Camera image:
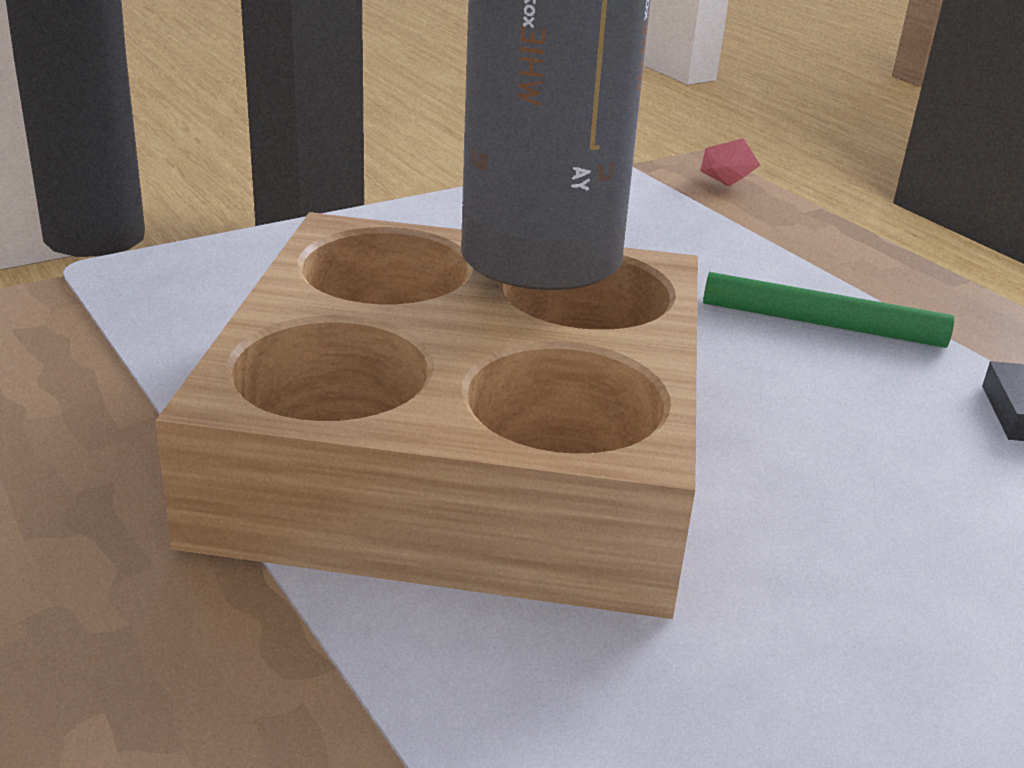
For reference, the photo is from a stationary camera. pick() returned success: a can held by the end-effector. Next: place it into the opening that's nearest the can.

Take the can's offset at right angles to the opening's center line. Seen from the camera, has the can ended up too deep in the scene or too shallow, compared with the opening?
Too deep

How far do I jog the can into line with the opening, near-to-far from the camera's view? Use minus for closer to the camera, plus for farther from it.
-5.1 mm

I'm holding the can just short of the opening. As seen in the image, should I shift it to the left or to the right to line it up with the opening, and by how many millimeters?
To the right, 19.0 mm

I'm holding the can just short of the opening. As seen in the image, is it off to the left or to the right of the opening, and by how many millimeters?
To the left, 19.0 mm
